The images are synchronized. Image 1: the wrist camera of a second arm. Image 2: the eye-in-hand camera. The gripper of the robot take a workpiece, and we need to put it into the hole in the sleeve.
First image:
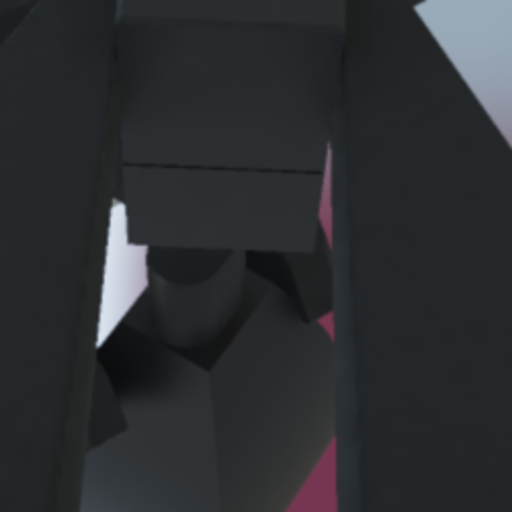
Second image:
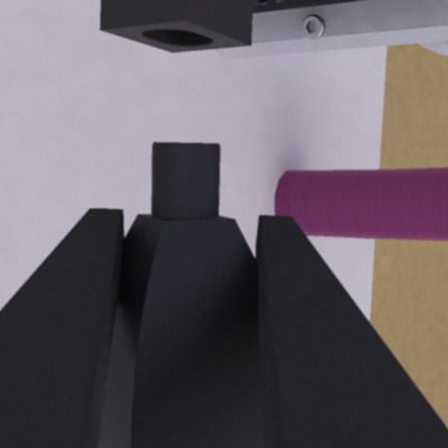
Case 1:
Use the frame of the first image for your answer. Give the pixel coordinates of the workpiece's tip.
(195, 240)
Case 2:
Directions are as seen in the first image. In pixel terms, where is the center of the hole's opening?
(224, 152)
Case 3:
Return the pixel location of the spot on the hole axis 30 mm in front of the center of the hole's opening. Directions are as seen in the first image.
(215, 347)
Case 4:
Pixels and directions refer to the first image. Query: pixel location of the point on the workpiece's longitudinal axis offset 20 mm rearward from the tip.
(199, 373)
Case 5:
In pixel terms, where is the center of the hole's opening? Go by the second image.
(178, 38)
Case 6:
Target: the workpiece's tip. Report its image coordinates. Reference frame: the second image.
(186, 142)
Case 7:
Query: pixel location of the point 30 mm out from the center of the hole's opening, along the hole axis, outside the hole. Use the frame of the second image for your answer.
(169, 292)
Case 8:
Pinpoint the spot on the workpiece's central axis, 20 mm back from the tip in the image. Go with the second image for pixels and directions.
(183, 310)
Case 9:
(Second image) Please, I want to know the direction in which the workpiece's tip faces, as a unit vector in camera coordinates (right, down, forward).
[0.02, -0.99, -0.12]
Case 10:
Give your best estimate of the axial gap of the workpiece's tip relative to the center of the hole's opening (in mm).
12.2
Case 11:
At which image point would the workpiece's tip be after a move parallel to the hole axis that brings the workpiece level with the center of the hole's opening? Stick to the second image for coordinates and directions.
(190, 36)
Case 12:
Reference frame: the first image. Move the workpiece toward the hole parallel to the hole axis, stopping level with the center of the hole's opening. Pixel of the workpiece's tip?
(197, 150)
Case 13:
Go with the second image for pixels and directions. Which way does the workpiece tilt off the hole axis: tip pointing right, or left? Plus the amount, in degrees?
1° left
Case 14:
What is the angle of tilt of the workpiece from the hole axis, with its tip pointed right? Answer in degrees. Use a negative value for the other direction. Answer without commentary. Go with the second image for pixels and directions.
-1
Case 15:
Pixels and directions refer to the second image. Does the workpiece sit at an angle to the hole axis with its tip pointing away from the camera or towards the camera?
towards
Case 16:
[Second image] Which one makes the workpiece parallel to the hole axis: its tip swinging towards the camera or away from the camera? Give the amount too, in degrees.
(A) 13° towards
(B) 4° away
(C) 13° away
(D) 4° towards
B
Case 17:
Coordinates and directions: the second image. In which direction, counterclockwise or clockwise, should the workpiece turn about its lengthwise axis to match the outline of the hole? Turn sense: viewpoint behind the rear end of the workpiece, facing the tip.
clockwise
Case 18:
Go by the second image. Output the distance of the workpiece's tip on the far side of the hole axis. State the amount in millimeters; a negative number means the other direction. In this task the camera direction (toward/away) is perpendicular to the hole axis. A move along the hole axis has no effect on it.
-1.1
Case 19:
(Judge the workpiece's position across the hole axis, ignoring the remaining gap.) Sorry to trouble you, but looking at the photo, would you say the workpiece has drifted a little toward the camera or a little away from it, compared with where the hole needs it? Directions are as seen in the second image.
toward
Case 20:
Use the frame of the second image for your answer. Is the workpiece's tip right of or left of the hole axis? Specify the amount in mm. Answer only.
1.4 mm right
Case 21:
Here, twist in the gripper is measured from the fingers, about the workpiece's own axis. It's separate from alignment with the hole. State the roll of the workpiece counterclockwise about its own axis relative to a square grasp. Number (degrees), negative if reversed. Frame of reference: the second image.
-25
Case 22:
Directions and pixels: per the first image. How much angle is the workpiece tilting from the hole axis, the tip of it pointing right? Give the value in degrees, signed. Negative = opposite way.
-1
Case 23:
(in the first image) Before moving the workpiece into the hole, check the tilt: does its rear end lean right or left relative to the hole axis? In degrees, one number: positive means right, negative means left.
+1
